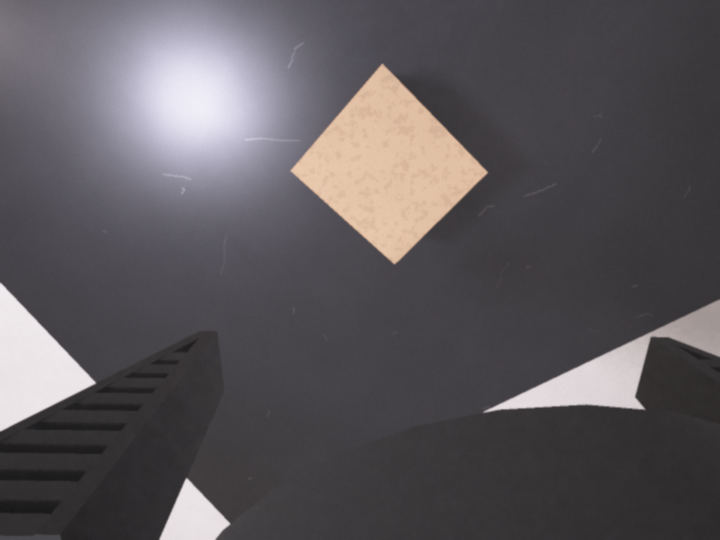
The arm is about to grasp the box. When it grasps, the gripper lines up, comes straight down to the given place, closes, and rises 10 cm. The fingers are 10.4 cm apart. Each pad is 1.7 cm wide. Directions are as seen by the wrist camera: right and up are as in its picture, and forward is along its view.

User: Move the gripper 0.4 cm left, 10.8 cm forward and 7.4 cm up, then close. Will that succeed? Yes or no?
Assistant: Yes
